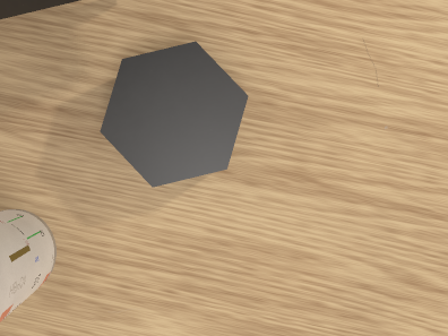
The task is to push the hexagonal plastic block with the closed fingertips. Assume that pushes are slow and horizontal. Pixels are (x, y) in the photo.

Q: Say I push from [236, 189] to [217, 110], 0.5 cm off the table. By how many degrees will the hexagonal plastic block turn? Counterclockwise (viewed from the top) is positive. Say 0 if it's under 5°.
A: 20
